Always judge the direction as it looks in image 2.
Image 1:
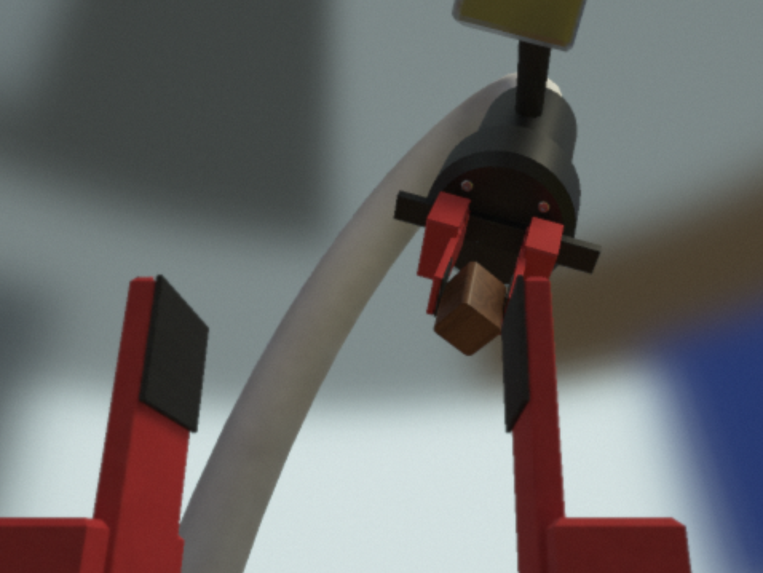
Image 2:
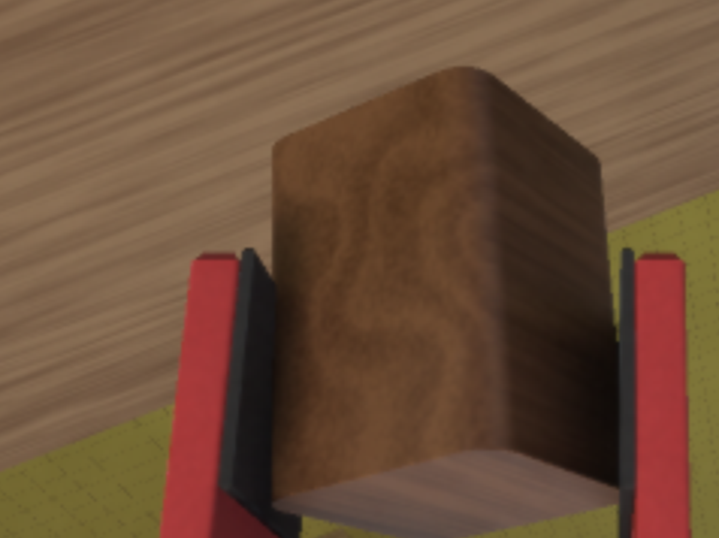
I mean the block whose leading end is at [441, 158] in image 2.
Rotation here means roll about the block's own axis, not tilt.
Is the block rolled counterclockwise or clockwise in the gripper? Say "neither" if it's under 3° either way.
Counterclockwise

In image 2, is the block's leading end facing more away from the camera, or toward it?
Away

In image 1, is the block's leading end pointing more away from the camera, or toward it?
Toward
